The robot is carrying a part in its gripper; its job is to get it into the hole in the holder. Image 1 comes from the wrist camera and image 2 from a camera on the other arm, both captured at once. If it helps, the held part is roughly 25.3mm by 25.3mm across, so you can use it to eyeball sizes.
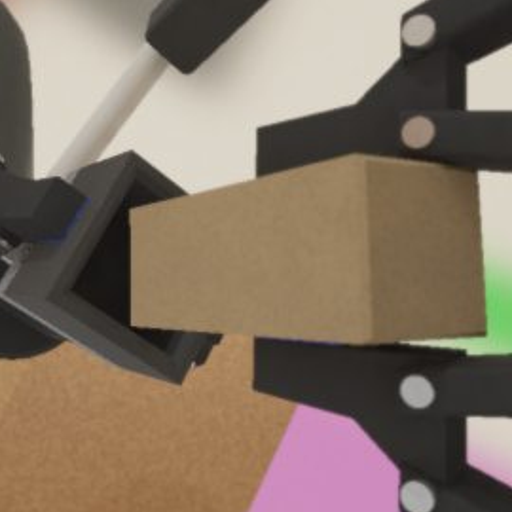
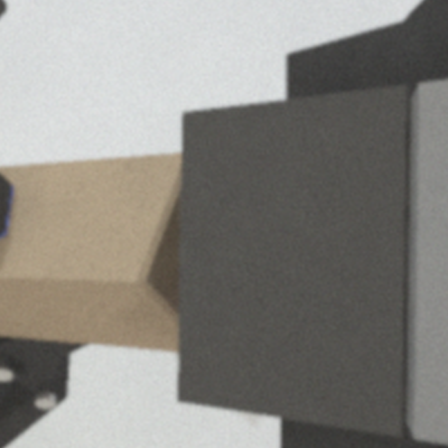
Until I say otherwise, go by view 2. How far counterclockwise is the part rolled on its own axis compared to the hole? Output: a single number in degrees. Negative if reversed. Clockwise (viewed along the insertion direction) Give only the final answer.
31
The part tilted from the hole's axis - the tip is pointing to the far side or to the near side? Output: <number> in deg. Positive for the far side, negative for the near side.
2
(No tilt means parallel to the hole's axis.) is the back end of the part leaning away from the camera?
no
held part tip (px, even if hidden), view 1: (178, 267)
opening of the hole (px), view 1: (157, 268)
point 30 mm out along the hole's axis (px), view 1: (228, 267)
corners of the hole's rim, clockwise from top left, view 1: (138, 177), (232, 248), (175, 358), (72, 290)
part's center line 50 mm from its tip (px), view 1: (339, 256)
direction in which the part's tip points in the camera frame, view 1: [-0.47, 0.09, 0.88]
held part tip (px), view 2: (202, 256)
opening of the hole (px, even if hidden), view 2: (253, 257)
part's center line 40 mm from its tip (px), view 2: (33, 254)
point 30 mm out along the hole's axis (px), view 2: (115, 255)
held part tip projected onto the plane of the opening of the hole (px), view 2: (253, 257)
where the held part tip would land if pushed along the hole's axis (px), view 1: (157, 268)
